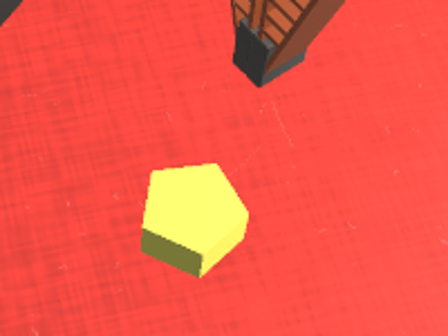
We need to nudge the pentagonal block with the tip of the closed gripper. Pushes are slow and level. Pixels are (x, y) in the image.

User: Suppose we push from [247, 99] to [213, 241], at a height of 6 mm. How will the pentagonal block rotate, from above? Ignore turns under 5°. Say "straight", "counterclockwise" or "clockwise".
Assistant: clockwise
